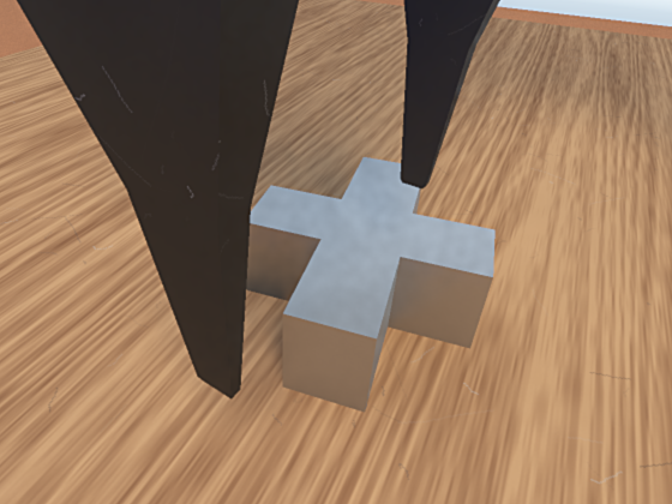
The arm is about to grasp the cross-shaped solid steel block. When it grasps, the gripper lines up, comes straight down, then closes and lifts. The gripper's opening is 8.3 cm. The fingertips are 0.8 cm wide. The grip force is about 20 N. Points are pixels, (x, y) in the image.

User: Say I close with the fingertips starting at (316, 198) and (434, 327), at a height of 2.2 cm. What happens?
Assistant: It's held firmly, and lifts cleanly.
